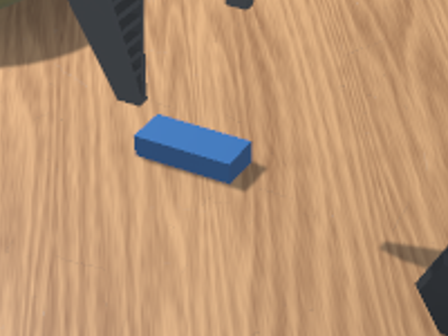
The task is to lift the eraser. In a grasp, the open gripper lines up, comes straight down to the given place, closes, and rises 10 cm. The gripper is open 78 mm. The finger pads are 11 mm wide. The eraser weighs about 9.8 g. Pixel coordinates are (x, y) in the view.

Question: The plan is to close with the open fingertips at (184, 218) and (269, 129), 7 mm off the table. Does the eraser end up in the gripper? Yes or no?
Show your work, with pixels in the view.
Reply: Way in: clear.
The fingers overlap it by 5 mm from their tips.
Width at the pads: 20 mm
Once gripped, the pads press on it about 5° from head-on.
Weight: about 9.8 g
Center of mass: (193, 148), 24 mm horizontally from the middle of where it's gripped
The pads can hold that.
Answer: Yes
